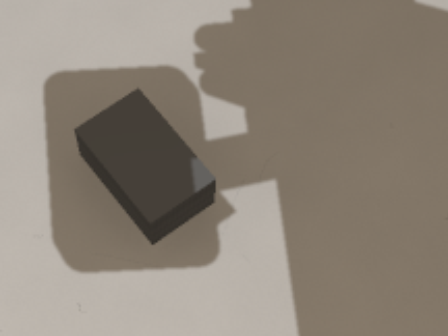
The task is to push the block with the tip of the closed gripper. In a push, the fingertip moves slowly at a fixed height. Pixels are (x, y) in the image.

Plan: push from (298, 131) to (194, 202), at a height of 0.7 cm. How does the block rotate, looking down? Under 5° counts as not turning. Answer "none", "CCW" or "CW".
CW
